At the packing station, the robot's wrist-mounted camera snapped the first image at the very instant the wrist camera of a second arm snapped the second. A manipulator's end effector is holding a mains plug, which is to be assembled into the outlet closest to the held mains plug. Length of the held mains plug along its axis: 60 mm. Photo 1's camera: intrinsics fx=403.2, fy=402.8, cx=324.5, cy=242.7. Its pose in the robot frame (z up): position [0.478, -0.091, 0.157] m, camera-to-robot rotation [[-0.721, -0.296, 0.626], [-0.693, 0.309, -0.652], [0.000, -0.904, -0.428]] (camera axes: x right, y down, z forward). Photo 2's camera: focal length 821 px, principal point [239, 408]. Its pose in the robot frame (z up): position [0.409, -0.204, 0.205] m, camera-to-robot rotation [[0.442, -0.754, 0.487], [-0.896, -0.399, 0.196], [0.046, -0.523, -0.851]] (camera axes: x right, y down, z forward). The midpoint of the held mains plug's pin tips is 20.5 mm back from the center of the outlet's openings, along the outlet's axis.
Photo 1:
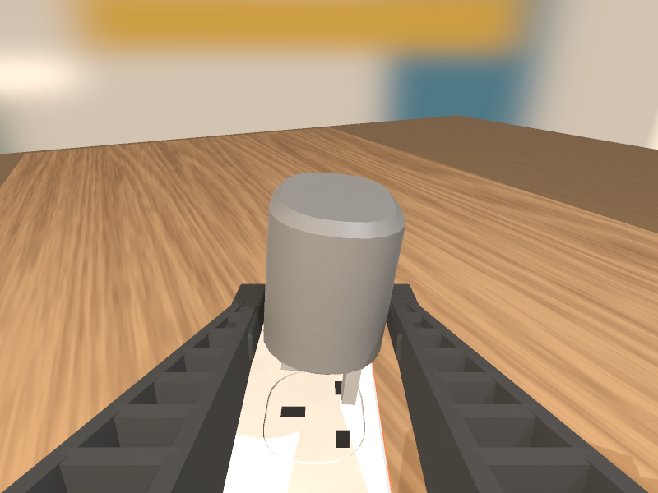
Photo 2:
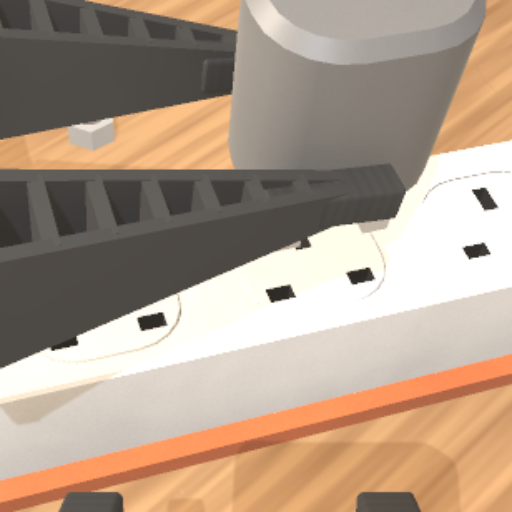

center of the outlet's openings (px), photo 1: [314, 411]
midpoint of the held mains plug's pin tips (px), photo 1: [316, 369]
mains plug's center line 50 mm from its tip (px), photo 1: [333, 228]
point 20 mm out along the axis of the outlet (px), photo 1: [314, 367]
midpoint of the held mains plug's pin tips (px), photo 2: [314, 203]
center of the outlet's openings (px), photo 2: [308, 257]
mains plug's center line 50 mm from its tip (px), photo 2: [357, 25]
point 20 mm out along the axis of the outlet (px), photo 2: [318, 201]
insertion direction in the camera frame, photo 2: [-0.05, 0.52, 0.85]
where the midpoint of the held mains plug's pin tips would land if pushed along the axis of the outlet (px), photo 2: [304, 261]
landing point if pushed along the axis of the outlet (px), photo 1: [317, 414]

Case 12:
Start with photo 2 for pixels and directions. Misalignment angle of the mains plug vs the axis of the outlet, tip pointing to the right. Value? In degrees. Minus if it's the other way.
-3

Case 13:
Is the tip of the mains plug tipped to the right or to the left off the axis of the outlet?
left

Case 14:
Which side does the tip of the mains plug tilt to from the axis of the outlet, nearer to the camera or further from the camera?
further

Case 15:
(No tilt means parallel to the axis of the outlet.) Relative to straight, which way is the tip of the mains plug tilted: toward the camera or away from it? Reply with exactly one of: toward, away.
away

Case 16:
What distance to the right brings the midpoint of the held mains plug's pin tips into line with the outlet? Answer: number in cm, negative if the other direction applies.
0.08

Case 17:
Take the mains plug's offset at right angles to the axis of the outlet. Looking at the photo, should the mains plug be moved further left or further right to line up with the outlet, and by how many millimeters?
Further right, 0.8 mm

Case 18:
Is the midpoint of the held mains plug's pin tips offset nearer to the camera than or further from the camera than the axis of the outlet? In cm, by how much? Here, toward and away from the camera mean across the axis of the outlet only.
nearer, 0.15 cm

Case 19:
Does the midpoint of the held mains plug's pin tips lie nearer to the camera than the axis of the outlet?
yes

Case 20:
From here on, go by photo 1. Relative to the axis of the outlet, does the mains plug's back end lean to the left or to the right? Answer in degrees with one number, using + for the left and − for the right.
-6

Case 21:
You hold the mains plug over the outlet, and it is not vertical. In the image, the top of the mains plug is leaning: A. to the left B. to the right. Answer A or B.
B
